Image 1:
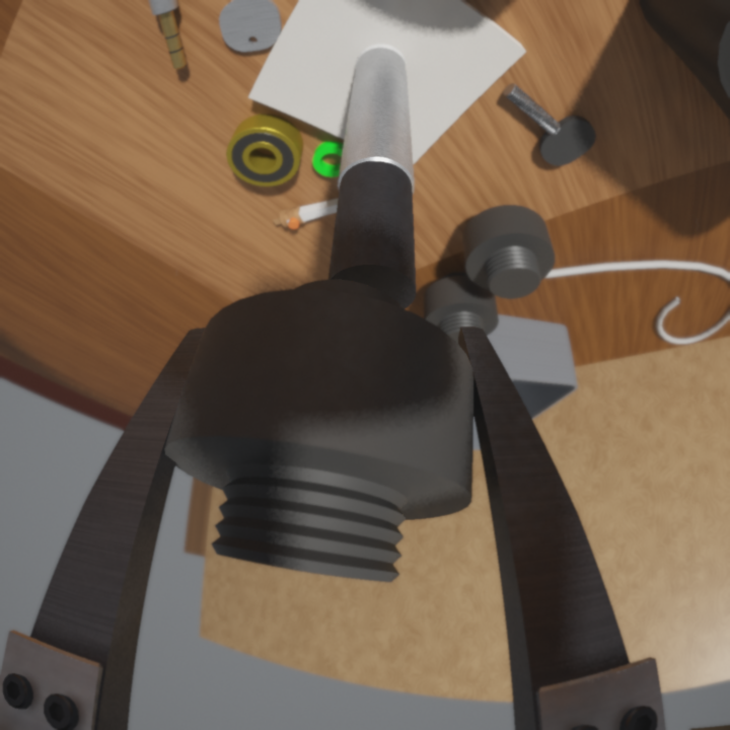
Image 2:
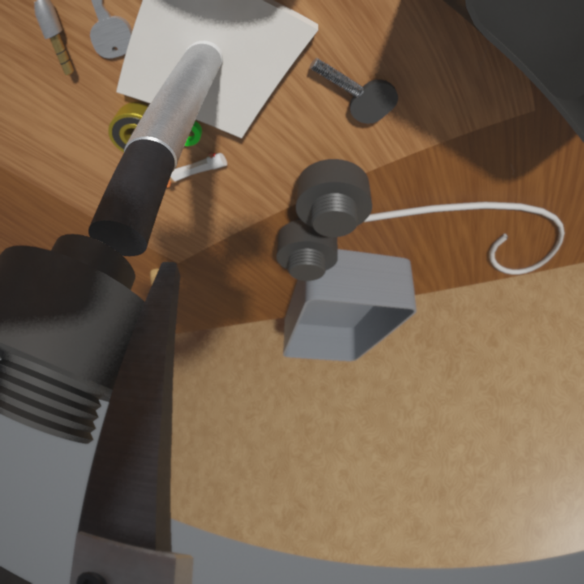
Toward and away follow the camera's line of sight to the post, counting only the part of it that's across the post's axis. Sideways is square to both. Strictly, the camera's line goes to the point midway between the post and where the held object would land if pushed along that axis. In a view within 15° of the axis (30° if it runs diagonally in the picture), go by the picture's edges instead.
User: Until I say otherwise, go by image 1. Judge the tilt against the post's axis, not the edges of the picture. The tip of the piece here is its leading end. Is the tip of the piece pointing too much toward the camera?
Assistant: No
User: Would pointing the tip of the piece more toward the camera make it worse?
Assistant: No
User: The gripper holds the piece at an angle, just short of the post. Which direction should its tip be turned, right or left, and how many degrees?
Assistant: Left, 4 degrees
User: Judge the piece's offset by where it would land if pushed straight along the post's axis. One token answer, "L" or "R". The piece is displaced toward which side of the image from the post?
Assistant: L
